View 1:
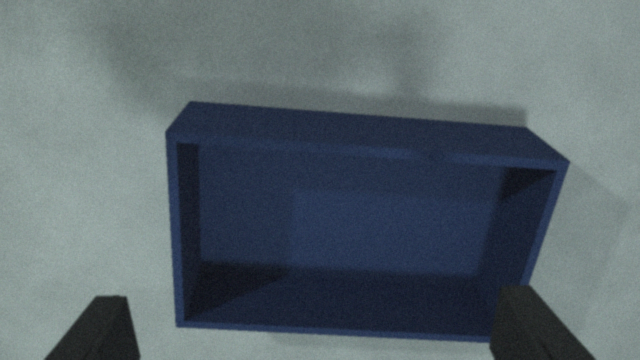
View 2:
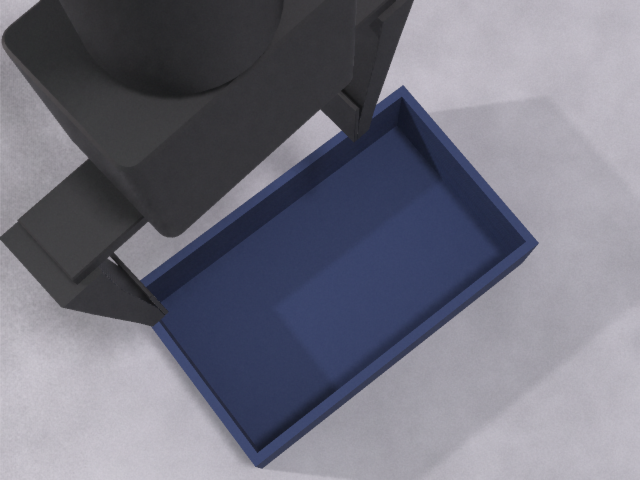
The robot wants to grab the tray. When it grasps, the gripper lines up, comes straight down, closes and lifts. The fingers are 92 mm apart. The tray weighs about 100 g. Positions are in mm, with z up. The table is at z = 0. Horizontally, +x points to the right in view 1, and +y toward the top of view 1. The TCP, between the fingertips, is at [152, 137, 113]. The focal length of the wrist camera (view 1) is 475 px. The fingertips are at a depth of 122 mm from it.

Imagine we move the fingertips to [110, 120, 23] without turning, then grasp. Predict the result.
It's held firmly, and lifts cleanly.

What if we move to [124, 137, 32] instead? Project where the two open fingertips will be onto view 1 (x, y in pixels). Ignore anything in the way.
[132, 186] and [357, 182]

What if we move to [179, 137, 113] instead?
[242, 324] and [598, 315]
